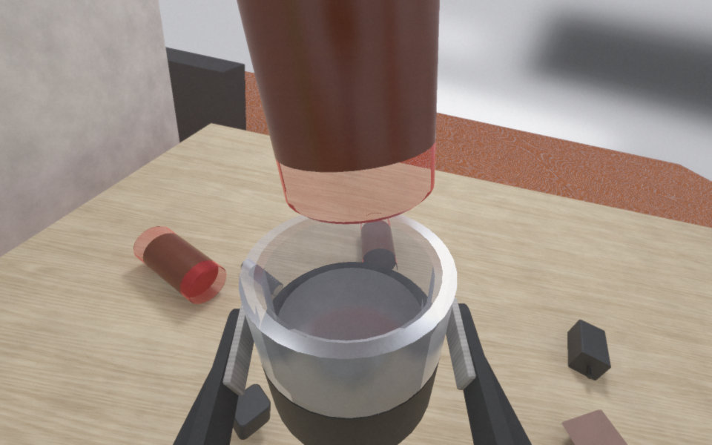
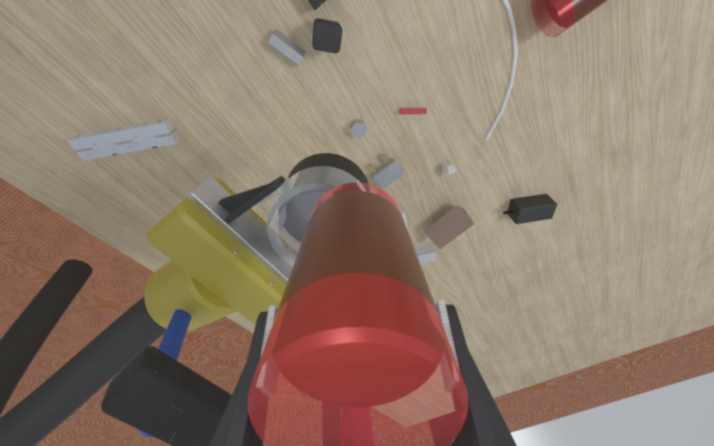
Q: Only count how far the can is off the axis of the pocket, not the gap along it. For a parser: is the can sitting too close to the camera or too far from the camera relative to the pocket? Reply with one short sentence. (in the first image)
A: It is too far from the camera.

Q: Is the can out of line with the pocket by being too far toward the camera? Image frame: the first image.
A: No

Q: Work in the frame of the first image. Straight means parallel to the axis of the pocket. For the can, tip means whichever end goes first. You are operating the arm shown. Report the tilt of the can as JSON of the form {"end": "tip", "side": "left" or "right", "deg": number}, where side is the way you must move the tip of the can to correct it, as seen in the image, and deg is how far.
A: {"end": "tip", "side": "left", "deg": 5}

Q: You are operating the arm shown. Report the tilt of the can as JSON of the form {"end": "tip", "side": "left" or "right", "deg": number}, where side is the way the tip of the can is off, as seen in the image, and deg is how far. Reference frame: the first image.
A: {"end": "tip", "side": "right", "deg": 5}

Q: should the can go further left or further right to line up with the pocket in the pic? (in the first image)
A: further left

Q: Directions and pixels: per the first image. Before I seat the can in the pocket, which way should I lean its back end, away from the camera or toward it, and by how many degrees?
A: Toward the camera, by 4 degrees.

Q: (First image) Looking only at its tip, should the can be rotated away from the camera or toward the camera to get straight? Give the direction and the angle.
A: Away from the camera, 4°
